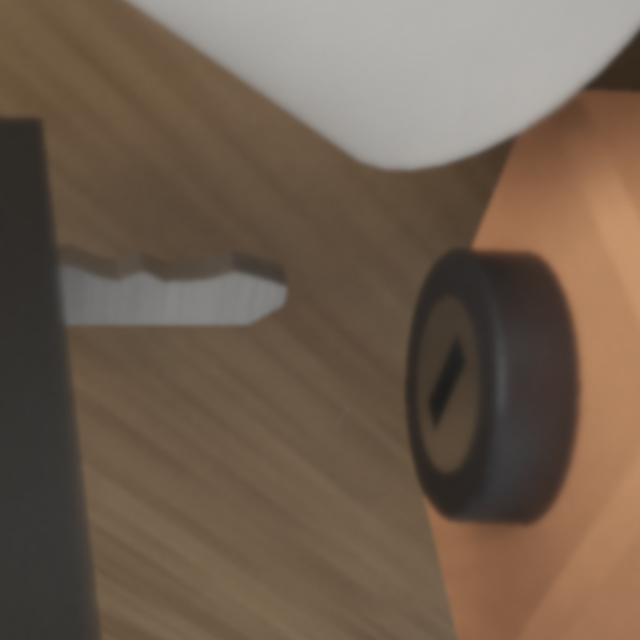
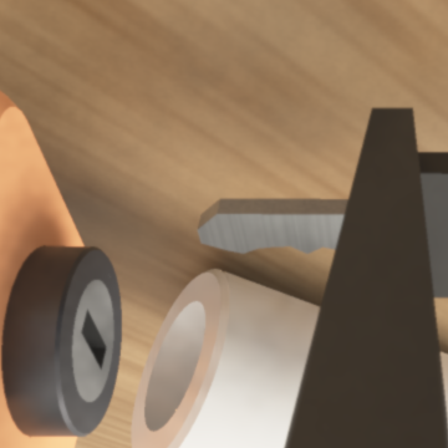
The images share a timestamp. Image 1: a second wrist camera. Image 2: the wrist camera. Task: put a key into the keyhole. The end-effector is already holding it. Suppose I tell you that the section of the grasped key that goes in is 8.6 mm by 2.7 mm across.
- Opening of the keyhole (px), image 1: (446, 383)
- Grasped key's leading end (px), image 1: (283, 285)
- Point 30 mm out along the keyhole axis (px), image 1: (85, 368)
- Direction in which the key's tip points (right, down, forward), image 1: [1.00, 0.01, 0.00]
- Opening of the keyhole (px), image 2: (94, 340)
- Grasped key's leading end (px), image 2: (201, 228)
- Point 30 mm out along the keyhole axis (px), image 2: (343, 342)
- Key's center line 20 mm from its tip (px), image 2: (357, 229)
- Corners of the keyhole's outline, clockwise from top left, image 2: (86, 308), (106, 347), (100, 370), (80, 332)
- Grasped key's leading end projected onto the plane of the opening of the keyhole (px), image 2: (111, 227)
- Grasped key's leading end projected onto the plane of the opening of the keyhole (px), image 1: (403, 290)
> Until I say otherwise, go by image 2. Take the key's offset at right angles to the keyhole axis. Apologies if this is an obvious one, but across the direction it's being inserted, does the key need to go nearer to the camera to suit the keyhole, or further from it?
nearer
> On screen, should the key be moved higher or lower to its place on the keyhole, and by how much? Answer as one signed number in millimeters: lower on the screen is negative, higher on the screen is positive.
-14.0 mm
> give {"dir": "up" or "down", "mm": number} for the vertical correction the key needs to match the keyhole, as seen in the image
{"dir": "down", "mm": 14.0}
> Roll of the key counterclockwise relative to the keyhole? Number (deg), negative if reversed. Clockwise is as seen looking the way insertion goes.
-3
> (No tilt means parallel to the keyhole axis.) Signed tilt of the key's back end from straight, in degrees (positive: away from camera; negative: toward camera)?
-2°
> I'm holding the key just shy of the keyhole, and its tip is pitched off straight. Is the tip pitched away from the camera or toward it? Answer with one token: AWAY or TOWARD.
AWAY
